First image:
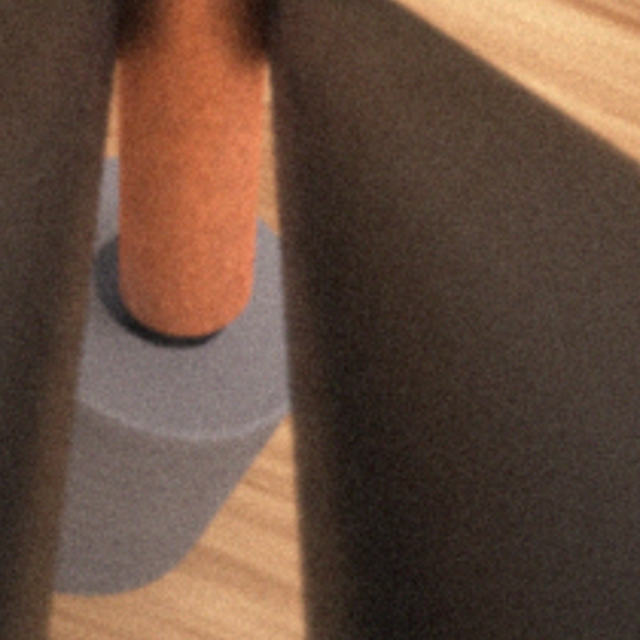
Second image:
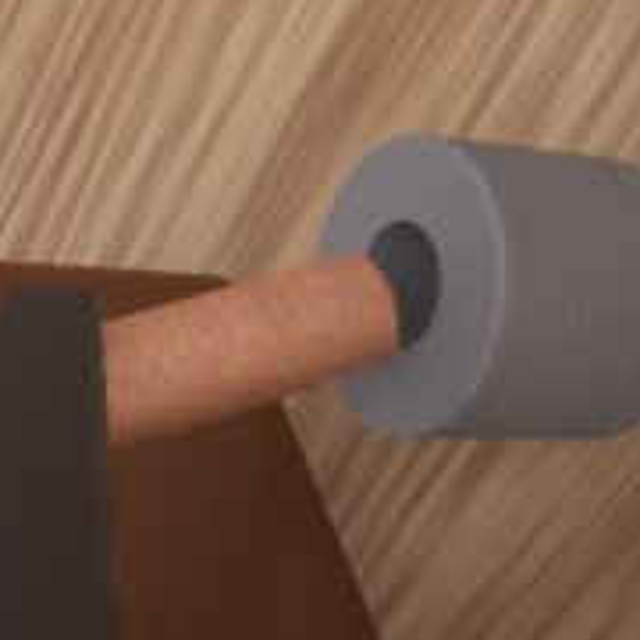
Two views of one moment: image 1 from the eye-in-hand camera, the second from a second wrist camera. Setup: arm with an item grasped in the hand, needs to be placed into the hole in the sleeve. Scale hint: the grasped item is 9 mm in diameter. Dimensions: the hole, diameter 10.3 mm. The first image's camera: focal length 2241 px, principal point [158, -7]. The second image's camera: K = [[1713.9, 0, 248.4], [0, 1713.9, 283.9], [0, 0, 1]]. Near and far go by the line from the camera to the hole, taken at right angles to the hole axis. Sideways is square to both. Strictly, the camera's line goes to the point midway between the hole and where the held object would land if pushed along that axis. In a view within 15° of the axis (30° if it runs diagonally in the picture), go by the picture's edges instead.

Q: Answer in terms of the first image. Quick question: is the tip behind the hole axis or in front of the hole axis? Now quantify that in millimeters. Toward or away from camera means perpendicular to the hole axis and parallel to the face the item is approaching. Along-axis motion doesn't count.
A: in front, 3 mm
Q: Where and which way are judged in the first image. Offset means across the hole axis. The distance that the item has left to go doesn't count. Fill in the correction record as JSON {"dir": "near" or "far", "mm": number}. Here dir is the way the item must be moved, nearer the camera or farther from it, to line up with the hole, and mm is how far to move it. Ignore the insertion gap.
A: {"dir": "far", "mm": 3}
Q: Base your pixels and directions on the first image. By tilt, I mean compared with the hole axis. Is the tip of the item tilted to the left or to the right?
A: The tip is tilted to the right.
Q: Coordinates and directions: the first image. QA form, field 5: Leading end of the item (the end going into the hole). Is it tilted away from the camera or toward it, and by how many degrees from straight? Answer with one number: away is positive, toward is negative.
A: 10°
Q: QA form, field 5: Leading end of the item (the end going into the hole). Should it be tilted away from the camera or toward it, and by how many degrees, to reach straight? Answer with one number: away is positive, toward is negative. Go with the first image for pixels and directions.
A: -10°
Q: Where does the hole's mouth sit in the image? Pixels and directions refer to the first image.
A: [162, 288]
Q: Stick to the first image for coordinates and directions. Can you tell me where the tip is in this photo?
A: [185, 288]
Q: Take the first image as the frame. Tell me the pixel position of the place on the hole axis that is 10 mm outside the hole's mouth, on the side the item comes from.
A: [215, 200]
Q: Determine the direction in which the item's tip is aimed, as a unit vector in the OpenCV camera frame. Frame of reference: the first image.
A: [-0.01, 0.70, 0.71]
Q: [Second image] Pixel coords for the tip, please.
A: [375, 305]
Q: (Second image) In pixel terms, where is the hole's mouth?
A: [398, 285]
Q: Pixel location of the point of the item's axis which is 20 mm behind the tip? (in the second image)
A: [137, 379]
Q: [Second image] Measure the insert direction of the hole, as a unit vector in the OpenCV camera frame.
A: [0.83, 0.05, 0.55]
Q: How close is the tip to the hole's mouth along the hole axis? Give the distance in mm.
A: 4 mm
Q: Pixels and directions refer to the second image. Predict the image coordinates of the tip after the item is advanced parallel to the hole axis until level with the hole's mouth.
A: [420, 308]
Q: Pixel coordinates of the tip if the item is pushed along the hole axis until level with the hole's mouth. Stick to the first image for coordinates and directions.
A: [161, 326]
